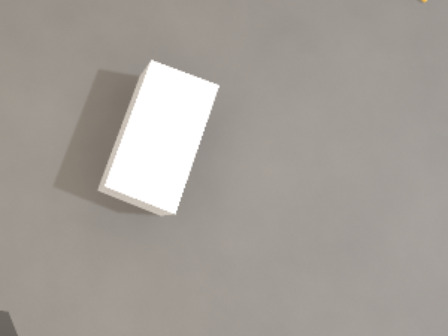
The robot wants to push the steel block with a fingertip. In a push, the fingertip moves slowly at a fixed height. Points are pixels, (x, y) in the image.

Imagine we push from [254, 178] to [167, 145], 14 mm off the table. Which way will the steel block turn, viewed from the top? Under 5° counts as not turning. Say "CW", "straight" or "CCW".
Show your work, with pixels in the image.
In the image, it goes mostly left.
The center of mass is at [156, 139].
The push's line passes through the center of mass.
Pushing left, through the center of mass, slides it with almost no turn.
Answer: straight
